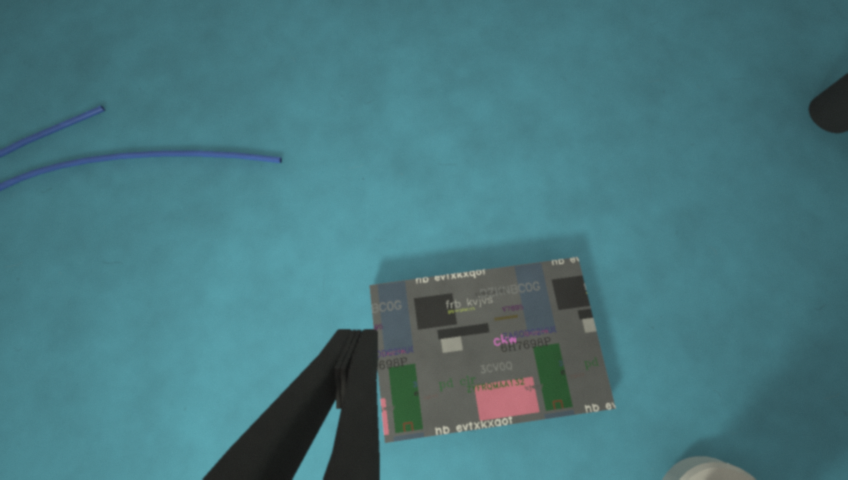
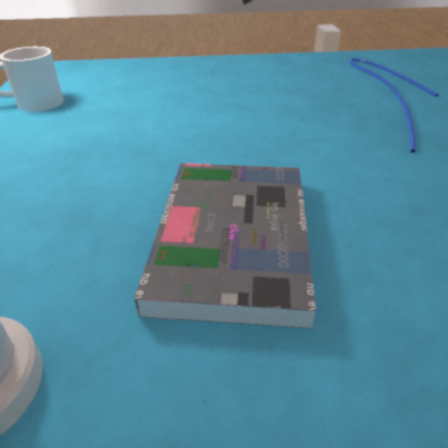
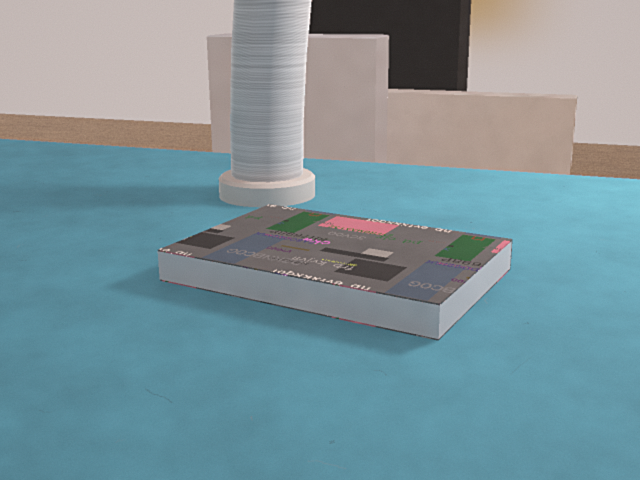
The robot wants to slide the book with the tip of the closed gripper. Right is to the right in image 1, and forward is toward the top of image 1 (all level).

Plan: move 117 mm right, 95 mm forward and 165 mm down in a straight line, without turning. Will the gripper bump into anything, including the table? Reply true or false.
false
